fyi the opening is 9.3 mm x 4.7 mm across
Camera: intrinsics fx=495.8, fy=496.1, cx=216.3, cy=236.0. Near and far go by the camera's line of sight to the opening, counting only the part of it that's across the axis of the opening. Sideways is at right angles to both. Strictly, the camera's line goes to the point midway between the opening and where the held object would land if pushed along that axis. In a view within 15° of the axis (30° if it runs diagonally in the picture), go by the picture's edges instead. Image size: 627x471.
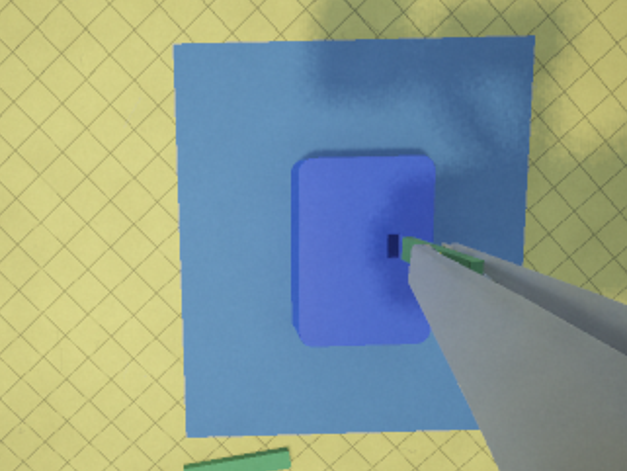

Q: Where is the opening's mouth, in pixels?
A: [393, 246]

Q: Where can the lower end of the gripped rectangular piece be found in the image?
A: [407, 248]

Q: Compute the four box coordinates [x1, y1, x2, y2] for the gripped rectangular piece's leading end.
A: [401, 236, 412, 259]

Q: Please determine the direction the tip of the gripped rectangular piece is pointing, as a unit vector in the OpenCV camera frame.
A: [-0.01, -0.13, 0.99]

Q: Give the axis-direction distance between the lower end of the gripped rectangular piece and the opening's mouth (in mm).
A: 11.6

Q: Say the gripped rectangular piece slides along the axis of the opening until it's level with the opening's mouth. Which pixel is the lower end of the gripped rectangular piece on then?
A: [395, 243]

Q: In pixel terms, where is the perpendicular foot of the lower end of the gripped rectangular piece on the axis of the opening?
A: [405, 250]
